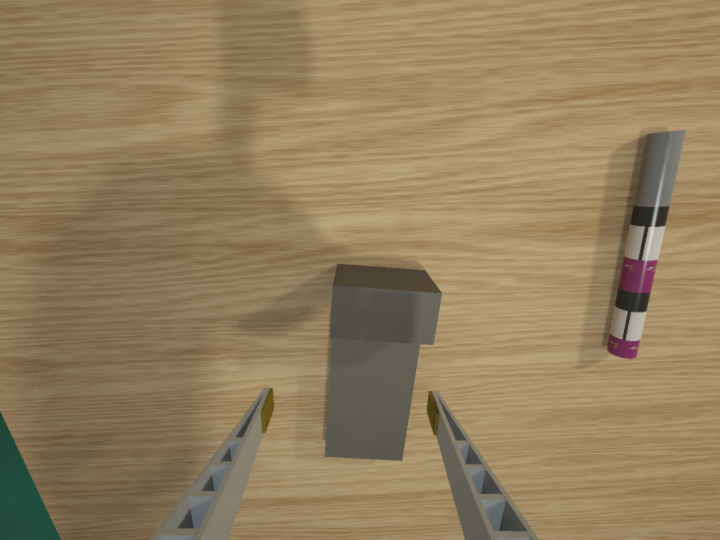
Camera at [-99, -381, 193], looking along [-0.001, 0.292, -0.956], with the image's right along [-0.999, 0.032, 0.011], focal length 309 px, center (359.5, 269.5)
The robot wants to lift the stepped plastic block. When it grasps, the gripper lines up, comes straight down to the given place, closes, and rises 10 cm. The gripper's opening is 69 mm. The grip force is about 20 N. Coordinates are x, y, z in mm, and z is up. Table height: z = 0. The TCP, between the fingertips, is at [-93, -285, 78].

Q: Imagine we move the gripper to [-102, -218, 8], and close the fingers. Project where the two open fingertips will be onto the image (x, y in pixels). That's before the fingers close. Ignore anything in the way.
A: [321, 408] and [415, 409]

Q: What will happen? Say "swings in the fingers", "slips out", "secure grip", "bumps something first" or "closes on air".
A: secure grip

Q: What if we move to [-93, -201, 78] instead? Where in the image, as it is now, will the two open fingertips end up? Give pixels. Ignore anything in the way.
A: [291, 531] and [422, 532]

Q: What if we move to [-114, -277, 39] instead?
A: [328, 362] and [447, 364]

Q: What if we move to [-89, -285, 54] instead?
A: [278, 367] and [410, 369]

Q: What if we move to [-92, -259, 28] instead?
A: [297, 379] and [407, 381]
